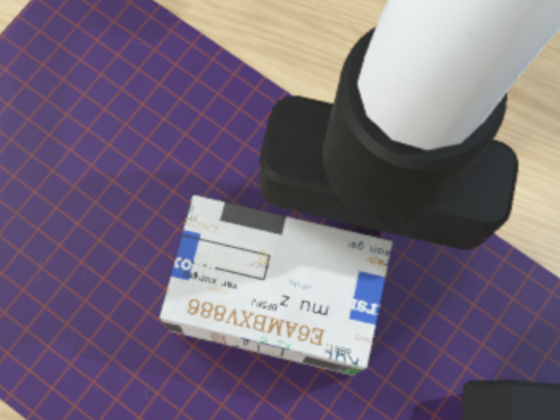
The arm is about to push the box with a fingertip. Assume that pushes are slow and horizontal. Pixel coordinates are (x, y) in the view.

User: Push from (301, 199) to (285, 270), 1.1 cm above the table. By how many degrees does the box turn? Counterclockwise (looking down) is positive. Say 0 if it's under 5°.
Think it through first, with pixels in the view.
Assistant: In the view, it goes mostly down.
The center of mass is at (276, 288). Projected to the push's height, it's at (275, 292).
The push's line passes through the center of mass.
Pushing down, through the center of mass, slides it with almost no turn.
Answer: 0
